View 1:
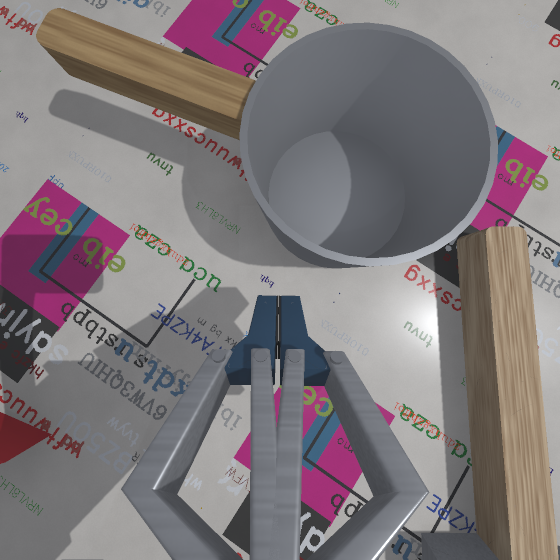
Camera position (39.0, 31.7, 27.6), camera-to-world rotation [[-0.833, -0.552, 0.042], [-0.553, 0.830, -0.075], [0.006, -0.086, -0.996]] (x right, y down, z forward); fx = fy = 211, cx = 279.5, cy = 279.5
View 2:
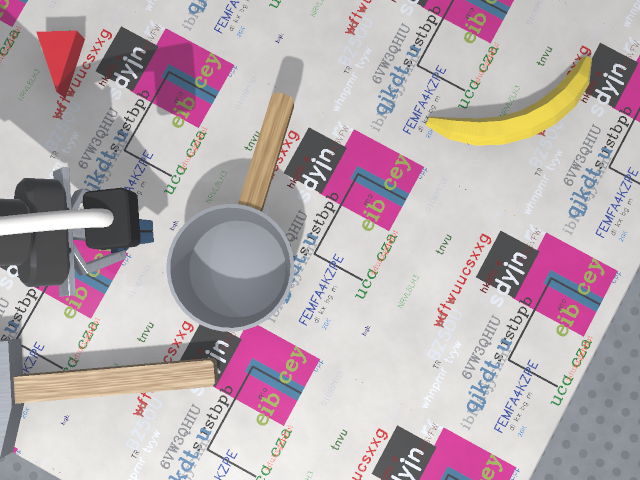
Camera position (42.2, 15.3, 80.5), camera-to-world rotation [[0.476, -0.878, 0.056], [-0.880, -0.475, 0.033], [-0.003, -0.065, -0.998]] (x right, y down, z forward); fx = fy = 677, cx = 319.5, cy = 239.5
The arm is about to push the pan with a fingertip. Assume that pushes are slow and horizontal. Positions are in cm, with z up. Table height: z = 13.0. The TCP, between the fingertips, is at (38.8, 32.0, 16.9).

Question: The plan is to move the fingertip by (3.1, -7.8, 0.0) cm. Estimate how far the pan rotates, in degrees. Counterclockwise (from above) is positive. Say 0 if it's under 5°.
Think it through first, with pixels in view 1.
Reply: The push goes from (278, 305) to (309, 151).
In view 1, it goes mostly up.
The center of mass is at (332, 175). Projected to the push's height, it's at (340, 157).
The push's line passes left of the center of mass.
Pushing up, left of the center of mass, turns it clockwise.
Answer: -12

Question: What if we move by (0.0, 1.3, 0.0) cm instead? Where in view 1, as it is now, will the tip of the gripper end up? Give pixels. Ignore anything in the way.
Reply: (263, 327)

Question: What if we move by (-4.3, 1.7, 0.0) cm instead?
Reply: (333, 384)

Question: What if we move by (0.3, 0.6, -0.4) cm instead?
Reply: (266, 311)
